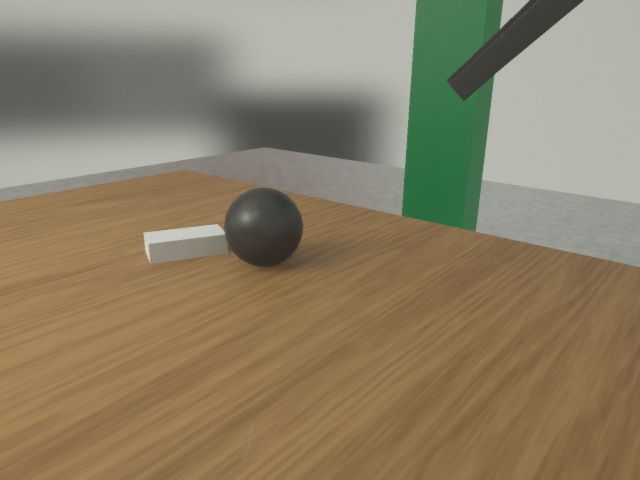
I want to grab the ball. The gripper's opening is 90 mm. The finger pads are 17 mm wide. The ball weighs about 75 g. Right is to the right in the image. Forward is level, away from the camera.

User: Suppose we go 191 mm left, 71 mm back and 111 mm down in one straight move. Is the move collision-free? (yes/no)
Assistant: no
